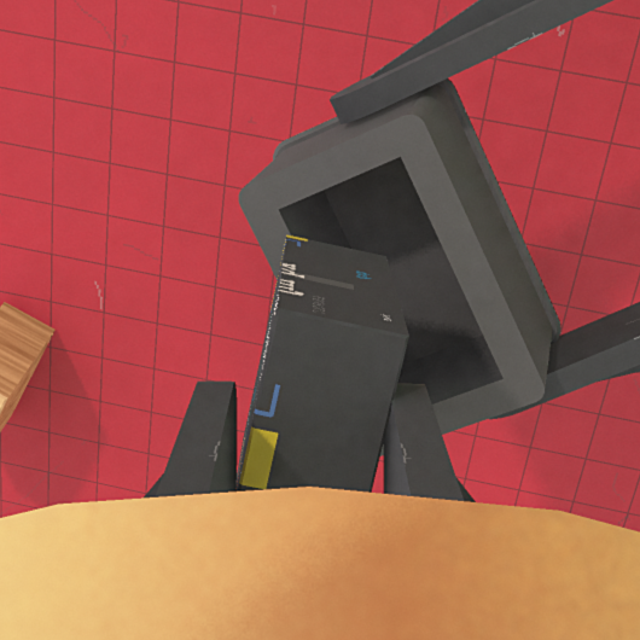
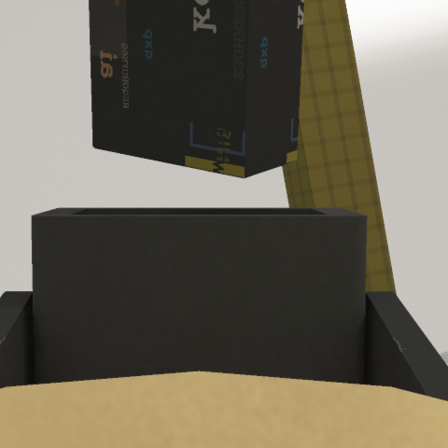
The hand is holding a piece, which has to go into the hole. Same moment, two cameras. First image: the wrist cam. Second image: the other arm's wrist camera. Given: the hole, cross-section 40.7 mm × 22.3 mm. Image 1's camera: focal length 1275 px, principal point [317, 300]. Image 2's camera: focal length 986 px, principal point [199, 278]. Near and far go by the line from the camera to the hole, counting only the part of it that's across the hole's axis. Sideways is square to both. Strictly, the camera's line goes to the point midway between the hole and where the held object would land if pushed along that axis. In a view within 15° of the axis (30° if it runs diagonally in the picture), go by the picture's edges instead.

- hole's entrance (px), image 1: [391, 294]
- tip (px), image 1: [313, 348]
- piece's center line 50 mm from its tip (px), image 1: [312, 452]
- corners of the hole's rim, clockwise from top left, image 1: [278, 209], [400, 156], [503, 378], [382, 422]
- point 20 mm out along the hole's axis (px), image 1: [369, 337]
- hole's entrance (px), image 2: [199, 211]
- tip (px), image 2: [192, 155]
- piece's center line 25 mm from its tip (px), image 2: [193, 12]
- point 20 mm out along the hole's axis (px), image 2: [199, 91]
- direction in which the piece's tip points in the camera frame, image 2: [-0.01, 0.94, 0.35]
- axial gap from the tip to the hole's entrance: 10 mm
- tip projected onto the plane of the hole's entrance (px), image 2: [192, 208]
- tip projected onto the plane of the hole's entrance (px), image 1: [326, 327]

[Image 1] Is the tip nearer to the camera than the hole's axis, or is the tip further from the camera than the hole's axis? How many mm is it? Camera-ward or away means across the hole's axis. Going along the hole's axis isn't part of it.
further, 11 mm

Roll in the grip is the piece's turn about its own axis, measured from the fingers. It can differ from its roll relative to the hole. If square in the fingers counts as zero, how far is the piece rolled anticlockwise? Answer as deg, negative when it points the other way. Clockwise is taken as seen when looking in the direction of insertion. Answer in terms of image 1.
-11.4

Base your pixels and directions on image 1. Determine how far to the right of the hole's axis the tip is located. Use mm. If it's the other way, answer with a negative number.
-7

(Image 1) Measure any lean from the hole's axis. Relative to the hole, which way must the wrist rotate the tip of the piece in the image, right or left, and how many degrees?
Right, 8.0 degrees

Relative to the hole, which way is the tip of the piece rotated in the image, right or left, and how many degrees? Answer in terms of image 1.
Left, 8.0 degrees

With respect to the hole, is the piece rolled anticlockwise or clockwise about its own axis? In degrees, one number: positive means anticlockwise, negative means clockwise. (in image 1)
-37.7

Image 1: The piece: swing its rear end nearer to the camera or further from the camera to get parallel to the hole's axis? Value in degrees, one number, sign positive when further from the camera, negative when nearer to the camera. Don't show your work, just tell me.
11.7

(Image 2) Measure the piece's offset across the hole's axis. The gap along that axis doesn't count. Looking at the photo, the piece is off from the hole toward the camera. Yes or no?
No

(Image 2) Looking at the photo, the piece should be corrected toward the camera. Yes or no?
Yes
